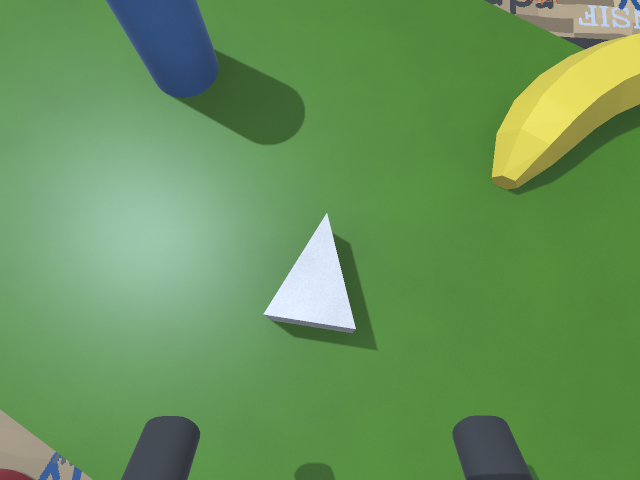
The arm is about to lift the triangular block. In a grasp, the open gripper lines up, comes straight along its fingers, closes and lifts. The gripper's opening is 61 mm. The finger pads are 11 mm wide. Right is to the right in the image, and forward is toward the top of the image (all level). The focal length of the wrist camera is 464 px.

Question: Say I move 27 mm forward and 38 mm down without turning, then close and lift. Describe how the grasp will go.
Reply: The fingers miss it, and close on air.

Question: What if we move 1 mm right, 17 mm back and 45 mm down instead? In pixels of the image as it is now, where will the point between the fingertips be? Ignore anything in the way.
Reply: [329, 467]

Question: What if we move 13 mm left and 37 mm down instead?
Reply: [285, 413]

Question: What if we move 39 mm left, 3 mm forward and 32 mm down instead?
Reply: [201, 405]
